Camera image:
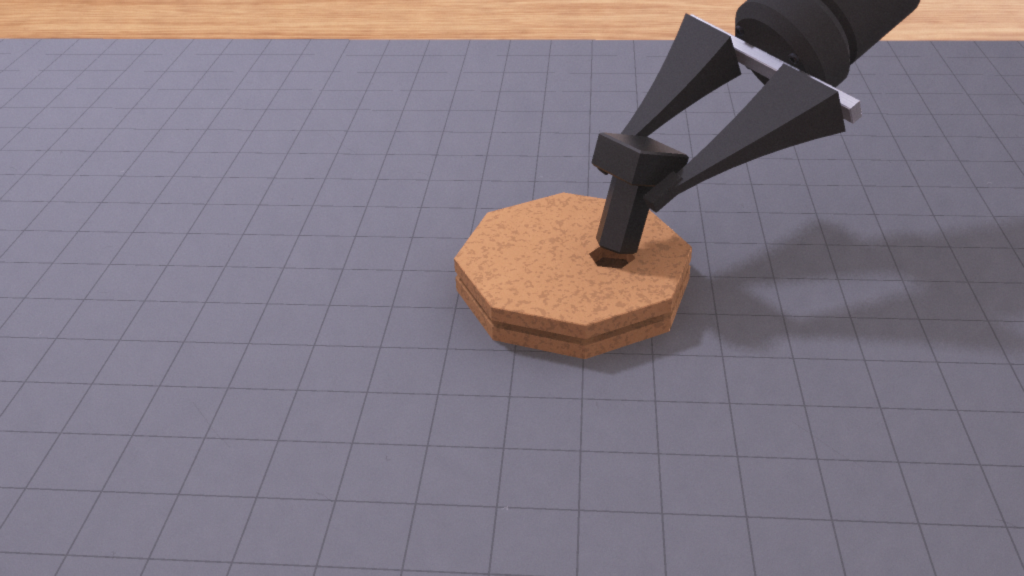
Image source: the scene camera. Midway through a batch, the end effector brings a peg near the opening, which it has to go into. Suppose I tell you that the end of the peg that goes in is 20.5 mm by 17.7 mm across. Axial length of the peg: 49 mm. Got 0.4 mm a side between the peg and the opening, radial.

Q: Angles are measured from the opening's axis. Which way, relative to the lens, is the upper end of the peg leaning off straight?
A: Away from the lens

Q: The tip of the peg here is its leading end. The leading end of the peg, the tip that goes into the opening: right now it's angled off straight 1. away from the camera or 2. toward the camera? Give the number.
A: 2

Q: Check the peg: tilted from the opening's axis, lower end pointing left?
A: yes

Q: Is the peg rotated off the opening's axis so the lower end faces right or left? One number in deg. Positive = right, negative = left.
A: -13

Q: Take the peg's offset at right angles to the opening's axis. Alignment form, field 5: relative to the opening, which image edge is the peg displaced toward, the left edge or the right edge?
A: Right edge

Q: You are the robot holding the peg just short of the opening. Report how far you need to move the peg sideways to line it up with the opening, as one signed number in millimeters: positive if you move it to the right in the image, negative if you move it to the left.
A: -1.4 mm

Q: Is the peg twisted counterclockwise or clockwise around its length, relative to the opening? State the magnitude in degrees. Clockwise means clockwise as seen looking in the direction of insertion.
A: clockwise, 16°

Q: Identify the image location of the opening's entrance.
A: [612, 256]

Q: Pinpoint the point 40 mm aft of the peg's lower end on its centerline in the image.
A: [638, 162]

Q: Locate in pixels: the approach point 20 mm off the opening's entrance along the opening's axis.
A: [613, 218]

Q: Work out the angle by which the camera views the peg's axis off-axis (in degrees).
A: 74°

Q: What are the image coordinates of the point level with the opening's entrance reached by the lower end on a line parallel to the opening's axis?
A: [615, 256]

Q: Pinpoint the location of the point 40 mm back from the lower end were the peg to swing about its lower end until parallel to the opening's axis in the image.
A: [618, 169]

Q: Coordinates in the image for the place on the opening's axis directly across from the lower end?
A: [612, 247]

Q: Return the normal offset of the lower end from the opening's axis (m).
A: 0.0014 m
